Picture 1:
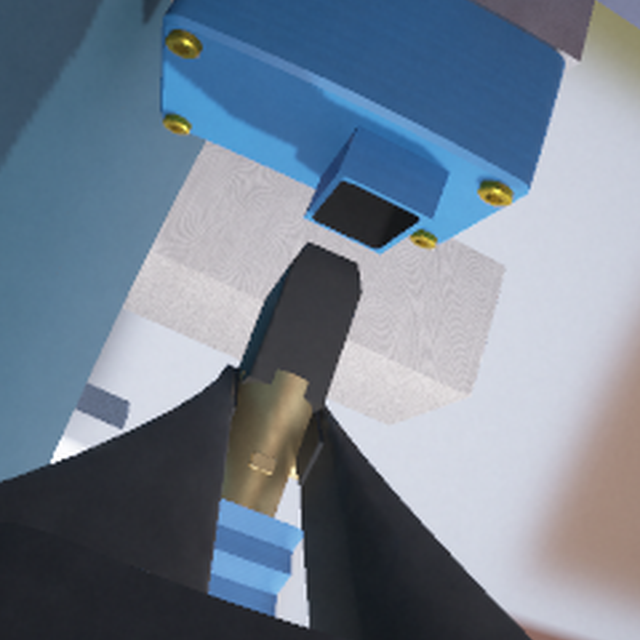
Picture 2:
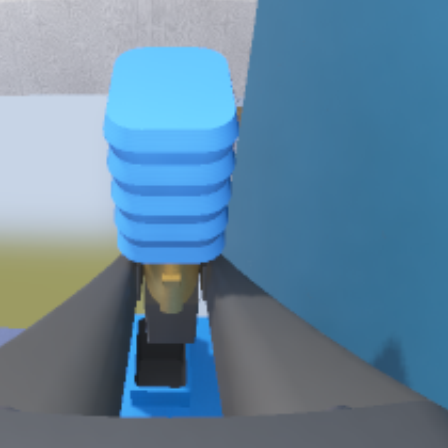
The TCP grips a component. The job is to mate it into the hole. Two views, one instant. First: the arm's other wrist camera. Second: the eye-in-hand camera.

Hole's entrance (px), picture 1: x=361, y=218
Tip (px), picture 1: x=319, y=269
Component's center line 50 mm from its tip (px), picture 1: x=234, y=500
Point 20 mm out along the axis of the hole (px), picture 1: x=325, y=306
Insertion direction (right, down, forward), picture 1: [0.39, -0.91, 0.13]
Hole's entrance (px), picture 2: x=161, y=351
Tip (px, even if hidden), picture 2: x=171, y=316
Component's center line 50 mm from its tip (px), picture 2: x=171, y=215
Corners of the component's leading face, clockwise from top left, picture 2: x=155, y=290, x=187, y=290, x=188, y=343, x=153, y=343
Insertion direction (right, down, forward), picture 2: [-0.02, 0.78, 0.63]
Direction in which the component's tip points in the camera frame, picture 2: [0.00, 0.67, 0.75]
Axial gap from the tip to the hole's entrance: 12 mm
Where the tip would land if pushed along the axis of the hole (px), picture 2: x=170, y=338
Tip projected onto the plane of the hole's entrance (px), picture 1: x=340, y=218

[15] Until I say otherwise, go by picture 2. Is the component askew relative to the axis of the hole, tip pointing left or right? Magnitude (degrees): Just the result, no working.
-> Right, 1.3°

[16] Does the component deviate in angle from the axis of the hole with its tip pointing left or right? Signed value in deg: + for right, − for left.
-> 1.3

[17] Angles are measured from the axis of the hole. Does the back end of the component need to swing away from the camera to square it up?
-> Yes

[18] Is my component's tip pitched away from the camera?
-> Yes.

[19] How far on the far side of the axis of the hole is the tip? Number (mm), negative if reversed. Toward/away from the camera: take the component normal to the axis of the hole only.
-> 6

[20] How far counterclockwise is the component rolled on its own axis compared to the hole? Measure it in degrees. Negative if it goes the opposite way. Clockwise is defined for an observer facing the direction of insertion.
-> 0.0

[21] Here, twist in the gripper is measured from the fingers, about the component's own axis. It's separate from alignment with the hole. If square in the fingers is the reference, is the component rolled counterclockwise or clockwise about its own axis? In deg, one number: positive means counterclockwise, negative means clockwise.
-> 0.0

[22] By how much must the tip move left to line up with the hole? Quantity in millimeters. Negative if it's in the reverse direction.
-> 3

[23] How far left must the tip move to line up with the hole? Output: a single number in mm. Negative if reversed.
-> 3
